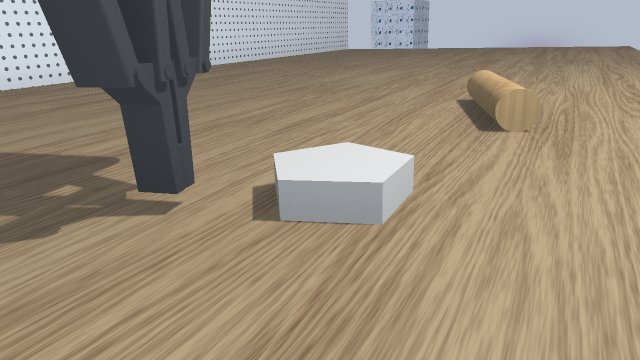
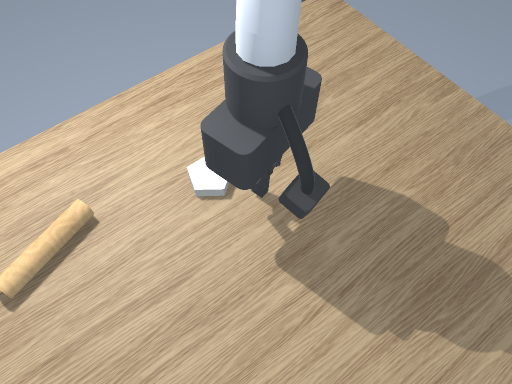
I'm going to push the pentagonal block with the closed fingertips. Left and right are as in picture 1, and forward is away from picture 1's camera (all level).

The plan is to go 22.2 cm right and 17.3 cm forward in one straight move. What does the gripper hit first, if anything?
The pentagonal block
